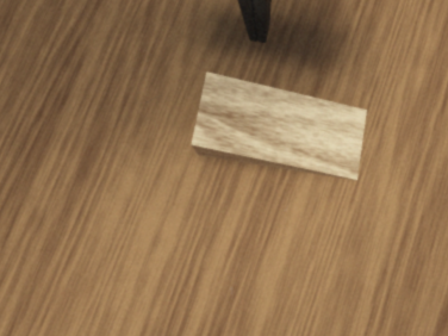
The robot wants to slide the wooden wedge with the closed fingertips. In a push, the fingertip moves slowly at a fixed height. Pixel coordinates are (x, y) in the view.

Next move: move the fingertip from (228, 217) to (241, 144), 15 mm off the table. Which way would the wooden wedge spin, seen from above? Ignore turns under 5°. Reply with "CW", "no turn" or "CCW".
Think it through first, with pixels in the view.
In the view, it goes mostly up.
The center of mass is at (261, 125).
The push's line passes left of the center of mass.
Pushing up, left of the center of mass, turns it clockwise.
Answer: CW
